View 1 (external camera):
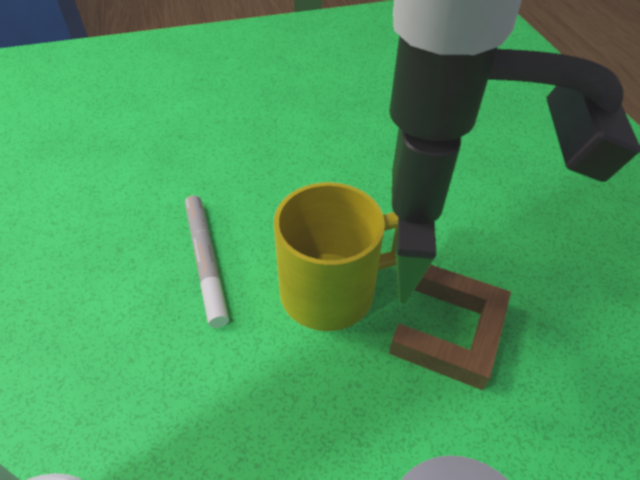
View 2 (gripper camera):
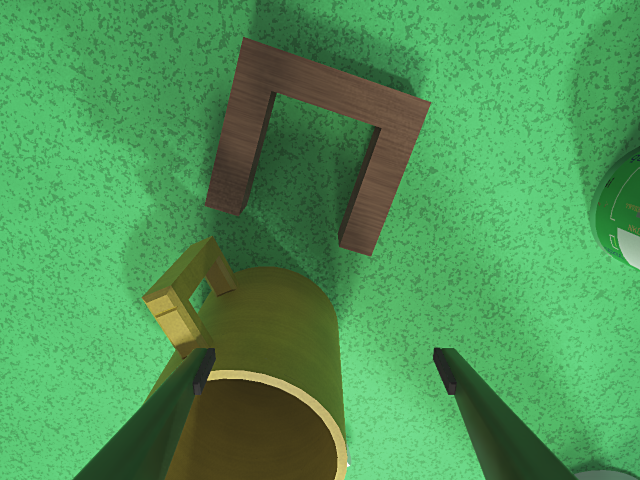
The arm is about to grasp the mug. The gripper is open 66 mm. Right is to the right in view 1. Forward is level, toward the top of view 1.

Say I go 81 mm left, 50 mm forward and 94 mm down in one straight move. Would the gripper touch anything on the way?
Yes
